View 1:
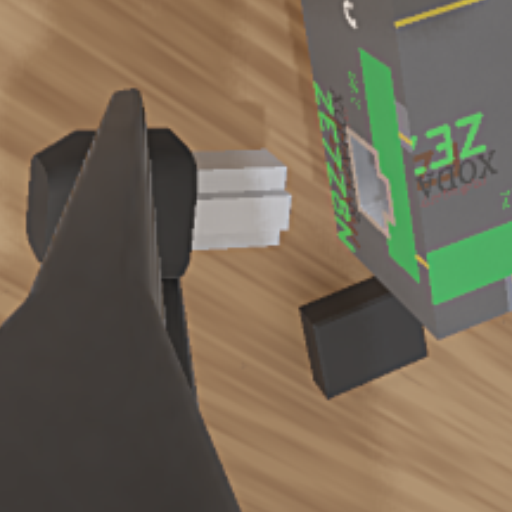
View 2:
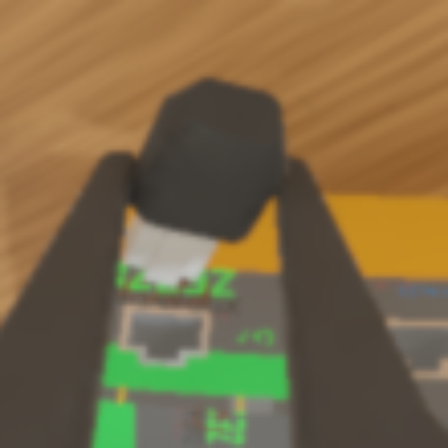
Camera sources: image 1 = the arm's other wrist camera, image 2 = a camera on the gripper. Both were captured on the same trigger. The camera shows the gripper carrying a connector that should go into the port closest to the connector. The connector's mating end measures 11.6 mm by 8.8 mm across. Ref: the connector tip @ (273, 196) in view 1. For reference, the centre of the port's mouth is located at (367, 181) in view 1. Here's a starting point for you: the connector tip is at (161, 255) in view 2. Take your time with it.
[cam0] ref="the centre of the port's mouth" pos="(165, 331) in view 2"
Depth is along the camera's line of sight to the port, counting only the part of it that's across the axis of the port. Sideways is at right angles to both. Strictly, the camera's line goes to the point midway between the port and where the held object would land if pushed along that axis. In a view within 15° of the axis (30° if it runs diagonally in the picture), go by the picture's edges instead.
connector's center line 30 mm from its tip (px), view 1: (73, 205)
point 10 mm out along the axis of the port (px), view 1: (304, 204)
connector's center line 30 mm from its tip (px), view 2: (225, 134)
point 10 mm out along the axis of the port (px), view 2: (165, 295)
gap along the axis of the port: 12 mm
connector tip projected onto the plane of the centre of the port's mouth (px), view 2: (161, 299)
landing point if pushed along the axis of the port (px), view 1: (347, 170)
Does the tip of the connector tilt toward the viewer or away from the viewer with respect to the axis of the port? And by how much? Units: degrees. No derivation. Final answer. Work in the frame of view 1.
away, 10 deg
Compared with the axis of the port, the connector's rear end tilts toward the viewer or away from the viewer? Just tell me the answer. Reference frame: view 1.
toward
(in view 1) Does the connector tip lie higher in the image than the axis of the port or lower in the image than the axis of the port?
higher
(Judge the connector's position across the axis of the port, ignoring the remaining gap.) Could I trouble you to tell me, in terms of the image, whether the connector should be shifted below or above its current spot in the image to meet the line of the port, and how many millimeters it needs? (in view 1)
Below, 2 mm
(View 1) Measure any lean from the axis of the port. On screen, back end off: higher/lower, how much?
Higher, 14°
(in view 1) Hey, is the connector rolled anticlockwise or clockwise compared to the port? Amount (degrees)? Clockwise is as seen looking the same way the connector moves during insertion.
anticlockwise, 3 deg
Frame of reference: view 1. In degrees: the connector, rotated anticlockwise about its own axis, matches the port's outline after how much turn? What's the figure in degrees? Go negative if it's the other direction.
-3
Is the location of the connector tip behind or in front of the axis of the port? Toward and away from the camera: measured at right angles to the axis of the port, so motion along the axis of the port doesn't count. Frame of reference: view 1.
behind
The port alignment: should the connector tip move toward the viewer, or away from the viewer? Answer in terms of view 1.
toward
